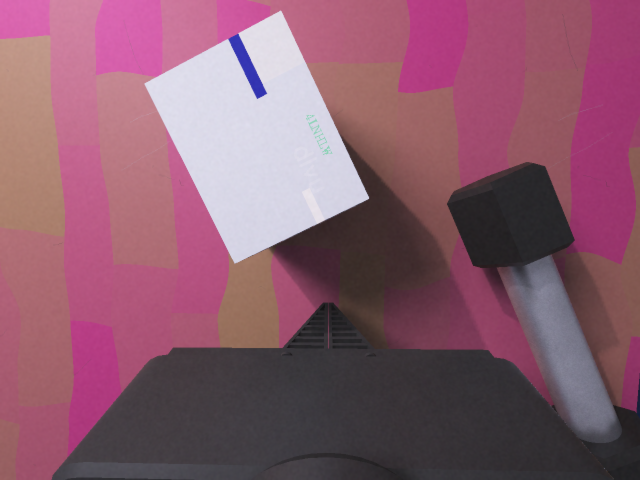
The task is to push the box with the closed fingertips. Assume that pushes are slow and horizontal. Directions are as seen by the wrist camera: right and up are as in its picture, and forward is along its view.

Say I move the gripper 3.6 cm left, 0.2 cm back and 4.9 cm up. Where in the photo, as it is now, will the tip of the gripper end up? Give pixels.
[265, 228]

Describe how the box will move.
It slides, and turns clockwise by about 15° (seen from above).
